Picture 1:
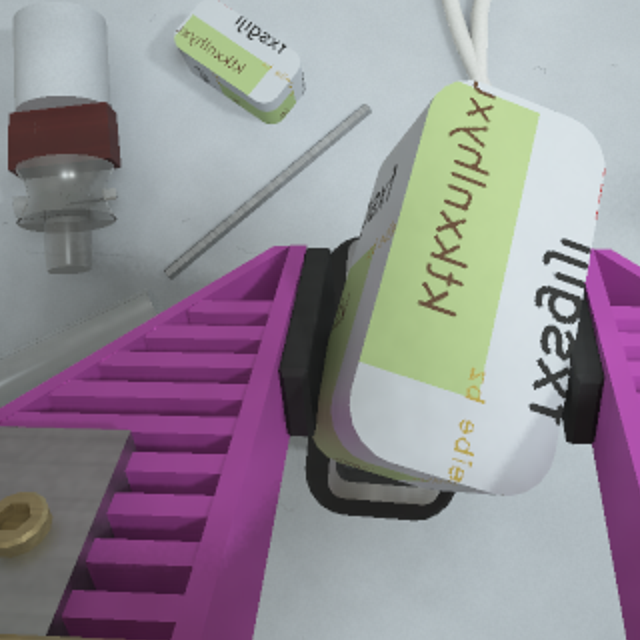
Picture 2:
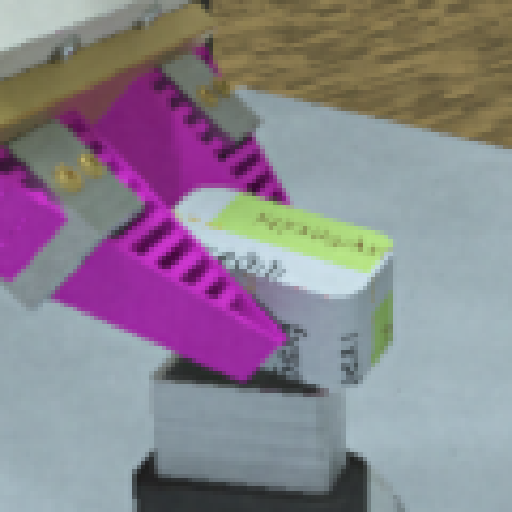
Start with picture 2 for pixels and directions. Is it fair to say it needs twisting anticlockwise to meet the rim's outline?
Yes
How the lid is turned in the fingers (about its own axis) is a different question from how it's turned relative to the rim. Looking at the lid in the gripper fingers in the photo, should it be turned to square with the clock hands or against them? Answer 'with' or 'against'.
against
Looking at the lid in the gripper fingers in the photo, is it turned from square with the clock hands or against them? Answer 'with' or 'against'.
with
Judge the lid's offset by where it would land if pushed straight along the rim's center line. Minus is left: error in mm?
4.4 mm
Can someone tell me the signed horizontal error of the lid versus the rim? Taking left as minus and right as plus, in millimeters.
+4.4 mm
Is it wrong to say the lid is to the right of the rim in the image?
No
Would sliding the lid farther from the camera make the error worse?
No
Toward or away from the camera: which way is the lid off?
Toward the camera
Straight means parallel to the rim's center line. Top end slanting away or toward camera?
toward
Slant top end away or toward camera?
away
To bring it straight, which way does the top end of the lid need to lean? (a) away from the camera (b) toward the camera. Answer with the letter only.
a
